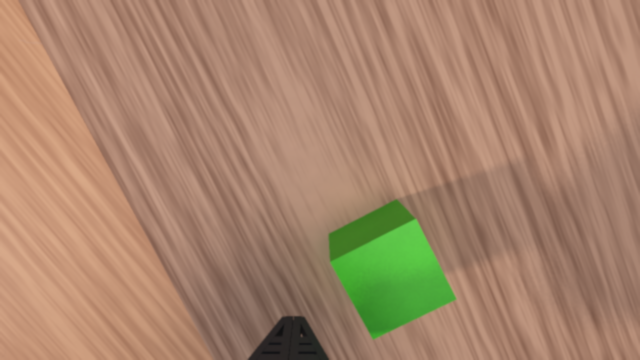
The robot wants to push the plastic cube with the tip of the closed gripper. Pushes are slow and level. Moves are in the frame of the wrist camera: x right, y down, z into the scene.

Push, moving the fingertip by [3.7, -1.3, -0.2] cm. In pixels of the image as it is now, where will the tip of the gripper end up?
[400, 286]

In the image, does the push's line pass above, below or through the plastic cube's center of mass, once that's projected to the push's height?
Below it

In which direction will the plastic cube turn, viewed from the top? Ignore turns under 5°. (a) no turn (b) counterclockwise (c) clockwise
b

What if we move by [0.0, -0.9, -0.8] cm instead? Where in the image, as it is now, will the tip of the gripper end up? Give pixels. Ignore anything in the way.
[291, 301]

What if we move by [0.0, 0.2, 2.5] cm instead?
[297, 302]

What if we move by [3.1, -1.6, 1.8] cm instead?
[373, 262]
